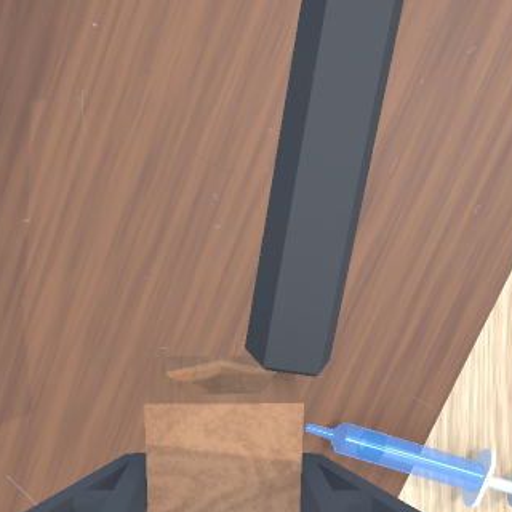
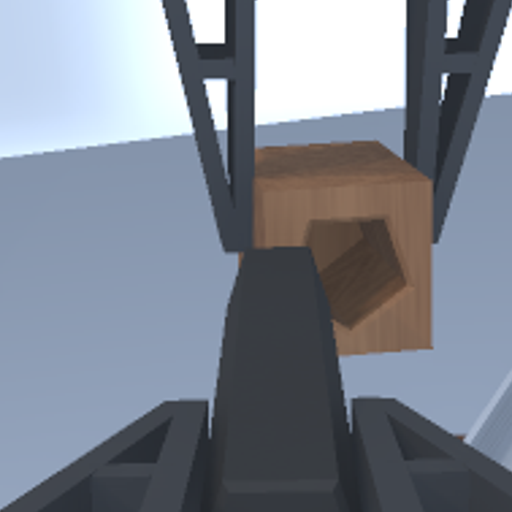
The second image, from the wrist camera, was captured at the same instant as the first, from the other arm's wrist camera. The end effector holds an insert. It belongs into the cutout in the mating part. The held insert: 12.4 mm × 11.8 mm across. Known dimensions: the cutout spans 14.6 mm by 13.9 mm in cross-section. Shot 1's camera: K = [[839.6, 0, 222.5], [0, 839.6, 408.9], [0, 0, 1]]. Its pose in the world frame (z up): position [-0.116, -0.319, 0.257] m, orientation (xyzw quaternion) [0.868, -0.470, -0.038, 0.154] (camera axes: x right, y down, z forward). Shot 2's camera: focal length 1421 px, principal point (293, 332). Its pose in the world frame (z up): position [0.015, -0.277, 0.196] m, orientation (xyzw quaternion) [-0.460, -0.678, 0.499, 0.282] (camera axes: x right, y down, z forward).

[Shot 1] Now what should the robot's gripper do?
Tilt the insert's back end 8 deg left, pivoting on its tip. Move the insert 9.2 mm left and 1.5 mm to the near side. Then guide it straight in.
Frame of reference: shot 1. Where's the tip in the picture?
(287, 362)
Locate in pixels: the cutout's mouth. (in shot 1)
(222, 377)
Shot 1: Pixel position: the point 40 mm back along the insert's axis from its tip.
(343, 59)
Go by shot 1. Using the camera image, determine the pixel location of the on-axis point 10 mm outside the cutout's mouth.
(222, 308)
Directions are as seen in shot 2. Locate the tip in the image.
(278, 289)
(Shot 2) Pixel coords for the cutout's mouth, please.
(350, 272)
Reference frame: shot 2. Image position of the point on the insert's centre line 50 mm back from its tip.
(279, 419)
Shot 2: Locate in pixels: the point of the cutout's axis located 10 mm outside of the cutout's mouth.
(367, 293)
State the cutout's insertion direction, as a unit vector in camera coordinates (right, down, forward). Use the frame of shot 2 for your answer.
[-0.16, -0.28, 0.95]
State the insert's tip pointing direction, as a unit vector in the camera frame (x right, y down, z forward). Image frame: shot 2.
[-0.01, -0.26, 0.97]
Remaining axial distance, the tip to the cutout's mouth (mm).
2.0 mm
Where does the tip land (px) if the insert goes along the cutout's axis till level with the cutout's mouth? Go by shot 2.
(275, 285)
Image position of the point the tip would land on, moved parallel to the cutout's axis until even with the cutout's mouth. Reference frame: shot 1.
(287, 375)
